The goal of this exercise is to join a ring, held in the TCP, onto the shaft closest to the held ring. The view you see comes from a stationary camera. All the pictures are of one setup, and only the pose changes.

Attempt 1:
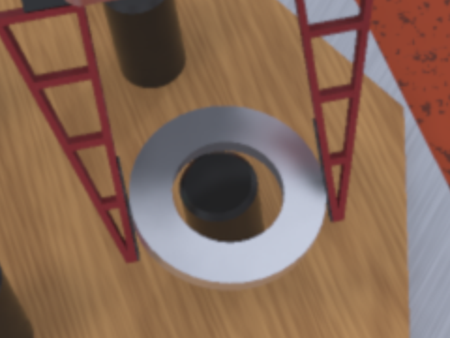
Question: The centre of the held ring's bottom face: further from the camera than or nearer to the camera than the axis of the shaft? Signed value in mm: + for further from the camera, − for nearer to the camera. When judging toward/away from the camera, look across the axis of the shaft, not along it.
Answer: -9.7

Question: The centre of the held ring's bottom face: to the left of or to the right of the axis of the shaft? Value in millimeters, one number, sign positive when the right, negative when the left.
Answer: +1.8

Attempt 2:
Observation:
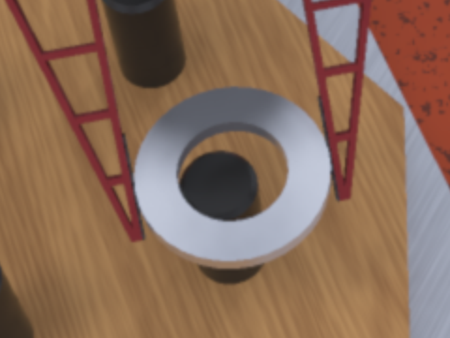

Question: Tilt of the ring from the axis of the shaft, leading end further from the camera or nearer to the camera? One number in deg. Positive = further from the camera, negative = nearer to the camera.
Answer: -1

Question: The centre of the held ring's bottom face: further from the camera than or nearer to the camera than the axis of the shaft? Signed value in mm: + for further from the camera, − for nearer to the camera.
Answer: -3.7

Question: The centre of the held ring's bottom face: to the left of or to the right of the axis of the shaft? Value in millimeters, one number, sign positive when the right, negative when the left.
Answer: +5.2

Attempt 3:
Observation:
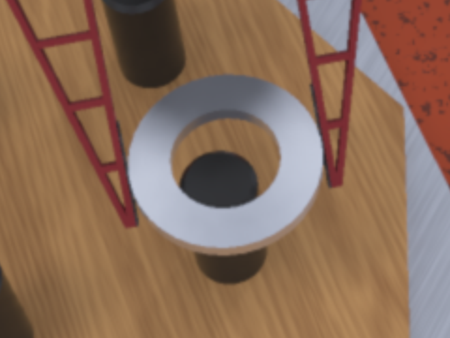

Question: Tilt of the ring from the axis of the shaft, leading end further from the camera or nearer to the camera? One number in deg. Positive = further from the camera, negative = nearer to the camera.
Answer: 0

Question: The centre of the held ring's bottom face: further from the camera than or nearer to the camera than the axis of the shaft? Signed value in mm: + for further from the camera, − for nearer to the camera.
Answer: +2.3

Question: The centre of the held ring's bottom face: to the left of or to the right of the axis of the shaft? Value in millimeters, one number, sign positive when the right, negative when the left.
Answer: +3.8

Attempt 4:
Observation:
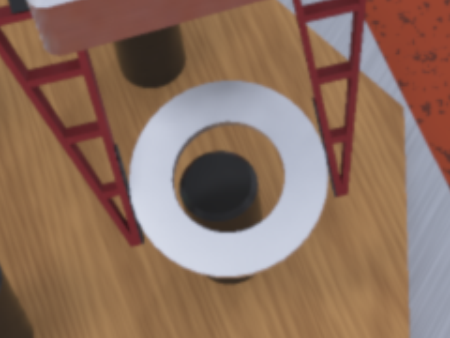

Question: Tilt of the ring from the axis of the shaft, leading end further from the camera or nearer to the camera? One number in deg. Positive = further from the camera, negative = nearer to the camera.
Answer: +16

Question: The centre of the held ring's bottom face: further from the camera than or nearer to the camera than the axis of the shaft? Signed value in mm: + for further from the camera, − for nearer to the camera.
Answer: -5.4

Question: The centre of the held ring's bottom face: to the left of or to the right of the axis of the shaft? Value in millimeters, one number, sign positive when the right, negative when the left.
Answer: +3.9

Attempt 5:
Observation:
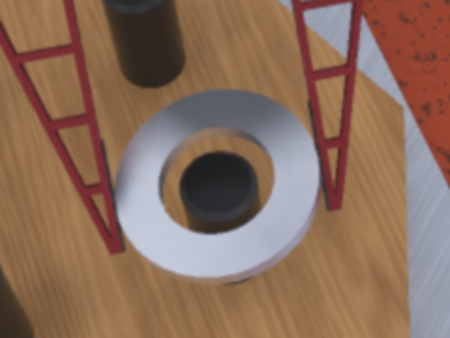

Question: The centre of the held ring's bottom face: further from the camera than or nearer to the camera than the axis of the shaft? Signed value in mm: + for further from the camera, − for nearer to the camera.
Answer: -16.7

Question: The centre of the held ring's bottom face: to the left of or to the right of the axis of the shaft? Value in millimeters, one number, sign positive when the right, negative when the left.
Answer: +0.3

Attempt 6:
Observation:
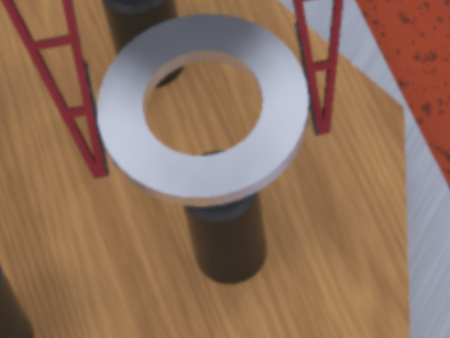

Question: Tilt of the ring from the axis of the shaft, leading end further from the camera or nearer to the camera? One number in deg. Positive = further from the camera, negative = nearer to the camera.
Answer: 0

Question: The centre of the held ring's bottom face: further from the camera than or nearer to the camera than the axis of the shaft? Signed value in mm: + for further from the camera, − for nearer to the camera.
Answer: 0.0

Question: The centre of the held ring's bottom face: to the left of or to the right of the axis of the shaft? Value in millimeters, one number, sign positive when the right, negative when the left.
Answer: 0.0

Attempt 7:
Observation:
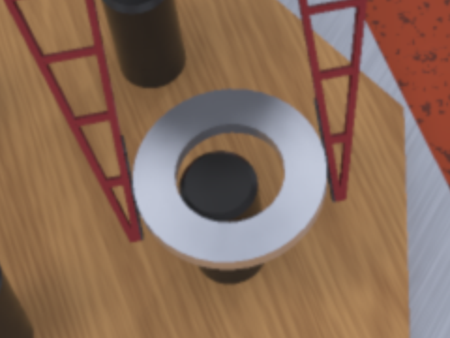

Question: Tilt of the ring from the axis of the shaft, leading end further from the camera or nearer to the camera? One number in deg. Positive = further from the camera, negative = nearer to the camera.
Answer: 0

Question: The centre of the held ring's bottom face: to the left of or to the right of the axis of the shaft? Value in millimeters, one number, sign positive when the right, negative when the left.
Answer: +4.3
